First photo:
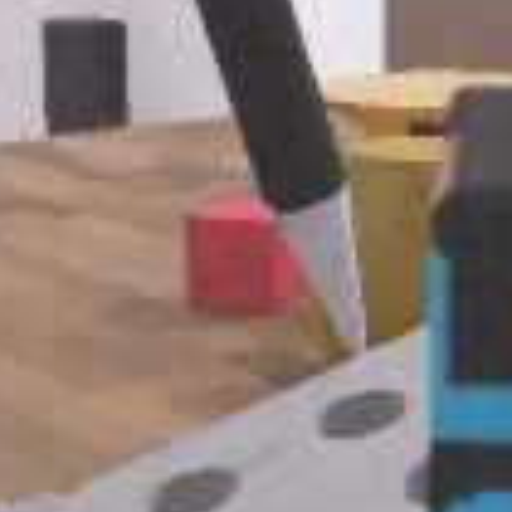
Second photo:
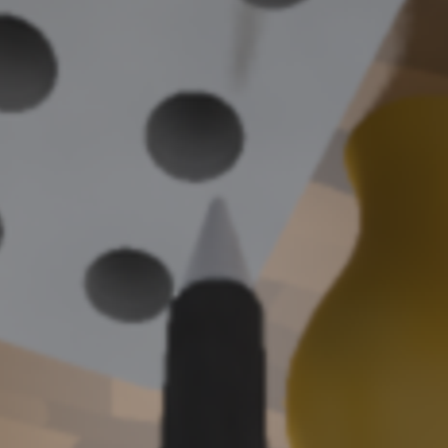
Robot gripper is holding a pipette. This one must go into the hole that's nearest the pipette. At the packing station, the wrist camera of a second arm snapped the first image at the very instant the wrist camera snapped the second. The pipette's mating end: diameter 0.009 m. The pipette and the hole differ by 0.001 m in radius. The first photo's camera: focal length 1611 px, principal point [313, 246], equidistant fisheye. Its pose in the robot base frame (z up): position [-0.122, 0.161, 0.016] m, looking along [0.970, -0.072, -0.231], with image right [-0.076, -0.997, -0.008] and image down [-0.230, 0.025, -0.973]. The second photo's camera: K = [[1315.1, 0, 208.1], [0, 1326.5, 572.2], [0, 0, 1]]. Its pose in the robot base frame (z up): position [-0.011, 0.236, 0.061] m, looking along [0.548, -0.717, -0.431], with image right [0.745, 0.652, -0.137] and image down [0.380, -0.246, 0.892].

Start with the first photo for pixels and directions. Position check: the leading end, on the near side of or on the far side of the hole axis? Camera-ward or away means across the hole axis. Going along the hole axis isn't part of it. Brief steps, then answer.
The first photo: leading end at [359, 353], hole at [360, 414]
The second photo: leading end at [218, 203], hole at [194, 137]
Let g be the gap along the axis, d the offset away from the first photo's camera, and s the offset to the right in the first photo
s ≈ 1.9 mm
In the first photo it looks 6.7 mm out along the axis: 0.9 g + 0.44 d = 6.7
In the second photo it looks 3.2 mm across the axis (right is positive): 0.79 d - 0.62 s = 3.2
Solving: g = 4.7 mm, d = 5.5 mm
Answer: far side
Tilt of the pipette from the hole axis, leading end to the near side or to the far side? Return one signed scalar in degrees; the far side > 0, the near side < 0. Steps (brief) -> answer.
Leading end at [359, 353]
30 mm back along its center line: [280, 113]
If it were straight, that would be at [288, 110]
The difference has a component of 0.5 px to the near side
At about 2.36 px/mm, that's 0.5 / 2.36 = 0.2 mm
Its back end leans asin(0.2 / 30) = 0° that way
Answer: 0
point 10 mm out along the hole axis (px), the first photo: [336, 336]
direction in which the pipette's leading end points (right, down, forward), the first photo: [0.30, 0.89, 0.34]
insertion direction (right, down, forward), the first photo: [0.27, 0.90, 0.34]
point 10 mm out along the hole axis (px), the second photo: [190, 188]
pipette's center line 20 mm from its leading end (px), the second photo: [216, 312]
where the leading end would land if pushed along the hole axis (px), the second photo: [219, 179]
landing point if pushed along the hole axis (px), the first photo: [370, 389]
